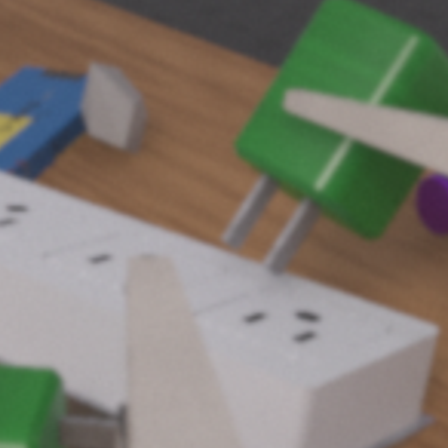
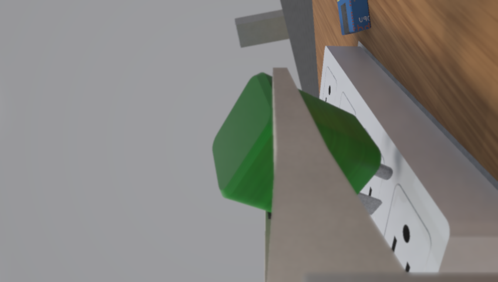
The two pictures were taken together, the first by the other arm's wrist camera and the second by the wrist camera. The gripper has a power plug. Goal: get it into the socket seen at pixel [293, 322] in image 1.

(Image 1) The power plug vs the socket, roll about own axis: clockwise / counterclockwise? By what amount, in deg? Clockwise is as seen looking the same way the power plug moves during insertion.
Clockwise, 4°
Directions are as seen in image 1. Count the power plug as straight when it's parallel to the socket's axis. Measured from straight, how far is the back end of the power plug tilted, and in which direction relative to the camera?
19°, away from the camera
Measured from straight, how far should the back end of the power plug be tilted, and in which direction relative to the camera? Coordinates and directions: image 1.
19°, toward the camera
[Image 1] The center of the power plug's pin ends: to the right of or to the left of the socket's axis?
Left
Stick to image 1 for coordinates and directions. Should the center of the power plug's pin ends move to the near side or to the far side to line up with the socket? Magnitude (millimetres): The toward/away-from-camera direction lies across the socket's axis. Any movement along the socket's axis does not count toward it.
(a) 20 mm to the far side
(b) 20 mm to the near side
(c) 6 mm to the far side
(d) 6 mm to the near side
b
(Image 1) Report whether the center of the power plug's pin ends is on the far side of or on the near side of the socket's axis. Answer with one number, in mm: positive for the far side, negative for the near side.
20
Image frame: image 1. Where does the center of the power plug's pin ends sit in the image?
(259,265)
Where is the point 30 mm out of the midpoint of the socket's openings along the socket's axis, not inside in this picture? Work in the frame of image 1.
(318,187)
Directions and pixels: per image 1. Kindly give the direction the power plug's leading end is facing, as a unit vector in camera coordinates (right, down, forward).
[-0.53, 0.84, 0.12]
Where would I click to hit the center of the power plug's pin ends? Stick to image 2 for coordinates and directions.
(378,185)
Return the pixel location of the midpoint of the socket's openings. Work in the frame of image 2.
(402,247)
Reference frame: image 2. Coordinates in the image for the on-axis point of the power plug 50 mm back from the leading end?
(261,140)
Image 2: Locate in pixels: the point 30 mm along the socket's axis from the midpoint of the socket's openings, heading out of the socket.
(313,247)
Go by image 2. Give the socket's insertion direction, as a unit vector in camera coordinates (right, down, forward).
[1.00, 0.01, 0.03]
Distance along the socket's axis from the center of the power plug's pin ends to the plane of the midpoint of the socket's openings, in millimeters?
5 mm
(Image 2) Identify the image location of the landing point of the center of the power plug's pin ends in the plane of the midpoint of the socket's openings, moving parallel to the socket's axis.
(392,185)
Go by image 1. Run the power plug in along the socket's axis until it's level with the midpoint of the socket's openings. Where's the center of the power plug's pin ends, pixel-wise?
(256,285)
